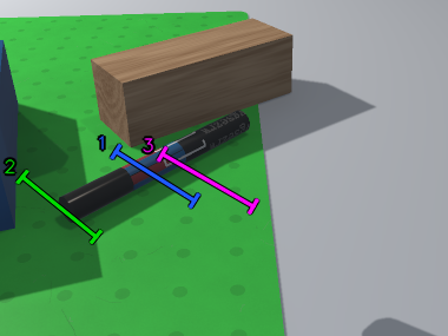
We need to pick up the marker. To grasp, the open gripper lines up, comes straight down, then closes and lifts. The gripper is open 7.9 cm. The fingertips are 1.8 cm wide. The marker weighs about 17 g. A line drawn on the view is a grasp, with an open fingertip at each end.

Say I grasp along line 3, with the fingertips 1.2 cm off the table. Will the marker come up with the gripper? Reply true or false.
false
